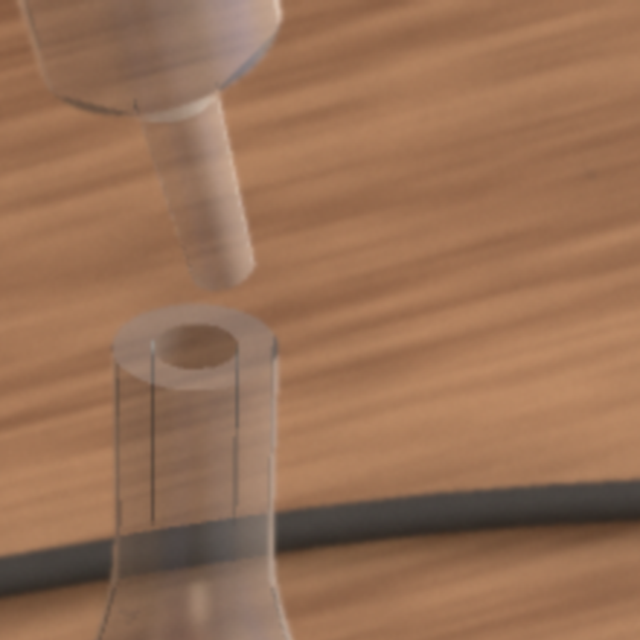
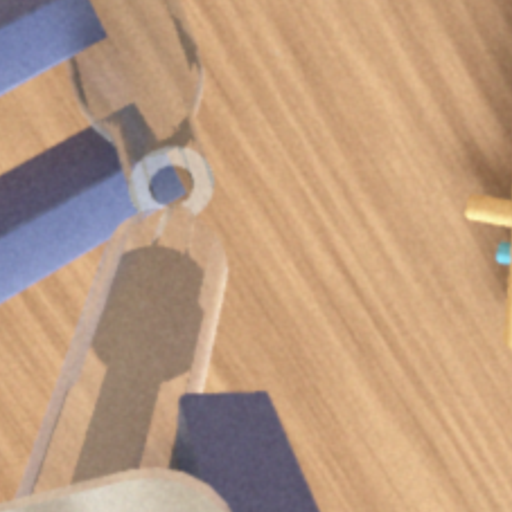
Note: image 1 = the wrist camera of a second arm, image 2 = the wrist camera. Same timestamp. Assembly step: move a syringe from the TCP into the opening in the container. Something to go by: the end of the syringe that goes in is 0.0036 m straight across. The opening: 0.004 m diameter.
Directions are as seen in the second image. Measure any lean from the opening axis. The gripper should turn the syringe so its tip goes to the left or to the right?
So the tip goes to the left.

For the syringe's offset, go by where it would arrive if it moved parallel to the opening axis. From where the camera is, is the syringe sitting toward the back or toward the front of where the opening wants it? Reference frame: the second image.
back

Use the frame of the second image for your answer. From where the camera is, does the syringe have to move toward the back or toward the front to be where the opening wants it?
front

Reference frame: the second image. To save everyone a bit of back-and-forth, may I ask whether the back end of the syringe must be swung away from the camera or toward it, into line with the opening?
Away

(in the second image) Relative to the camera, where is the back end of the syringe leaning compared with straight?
Toward the camera
